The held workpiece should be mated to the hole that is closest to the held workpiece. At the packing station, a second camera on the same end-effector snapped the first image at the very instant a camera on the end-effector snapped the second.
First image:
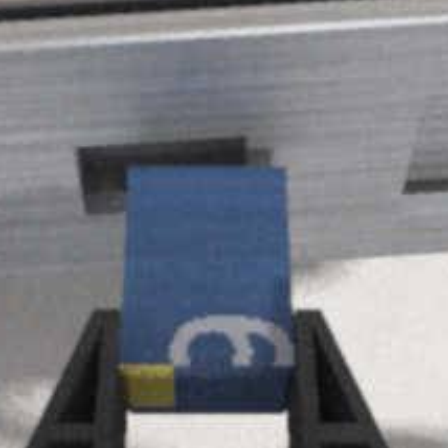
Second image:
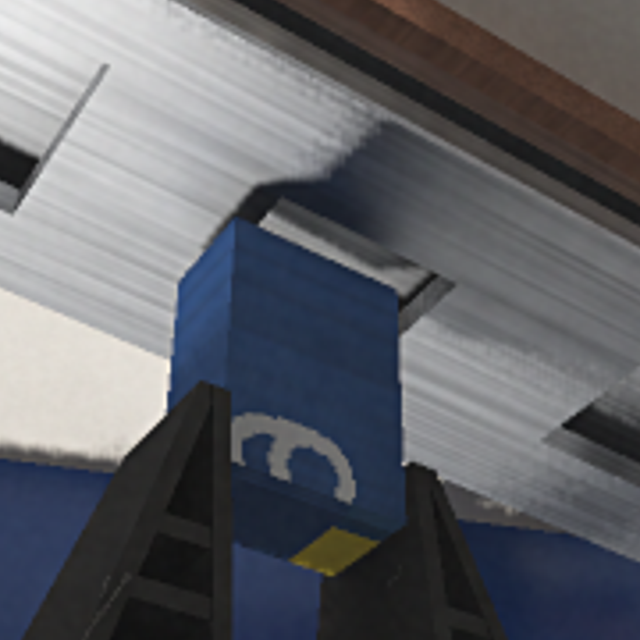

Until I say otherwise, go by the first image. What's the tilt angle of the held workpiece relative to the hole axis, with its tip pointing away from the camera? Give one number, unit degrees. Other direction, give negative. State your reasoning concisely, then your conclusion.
If it were straight, the held workpiece would be seen about 51° from end-on
It's seen about 51° from end-on
Its back end leans 51 - 51 = 0°
Answer: 0
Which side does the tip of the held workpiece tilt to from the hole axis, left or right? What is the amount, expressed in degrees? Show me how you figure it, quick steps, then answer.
Tip at (207, 191)
20 mm back along its center line: (207, 349)
If it were straight, that would be at (219, 348)
The difference has a component of 12.7 px left
At about 9.96 px/mm, that's 12.7 / 9.96 = 1.3 mm
Its back end leans asin(1.3 / 20) = 4° that way, so its tip points right
Answer: right, 4°
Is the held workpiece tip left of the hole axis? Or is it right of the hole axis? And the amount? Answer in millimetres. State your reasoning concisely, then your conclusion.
Tip at (207, 191), hole at (163, 177)
Gap along the axis ≈ 2.4 mm
Pushed straight in, it lands at (205, 173)
Its miss has a component of 42.8 px right
Scale that way ≈ 9.01 px/mm
Offset = 42.8 / 9.01 = 4.8 mm
Answer: right, 4.8 mm
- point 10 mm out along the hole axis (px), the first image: (167, 251)
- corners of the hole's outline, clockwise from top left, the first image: (72, 147), (247, 135), (246, 205), (86, 216)
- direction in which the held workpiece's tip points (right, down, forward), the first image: [0.00, -0.89, 0.46]
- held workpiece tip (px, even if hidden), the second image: (288, 278)
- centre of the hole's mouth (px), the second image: (336, 279)
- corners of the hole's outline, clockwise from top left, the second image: (282, 196), (457, 284), (384, 351), (215, 273)
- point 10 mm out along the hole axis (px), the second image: (330, 363)
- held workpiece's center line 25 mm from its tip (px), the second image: (281, 525)
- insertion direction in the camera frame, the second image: [0.05, -0.75, 0.66]
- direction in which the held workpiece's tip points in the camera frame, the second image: [0.00, -0.77, 0.63]
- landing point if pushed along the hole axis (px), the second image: (290, 259)
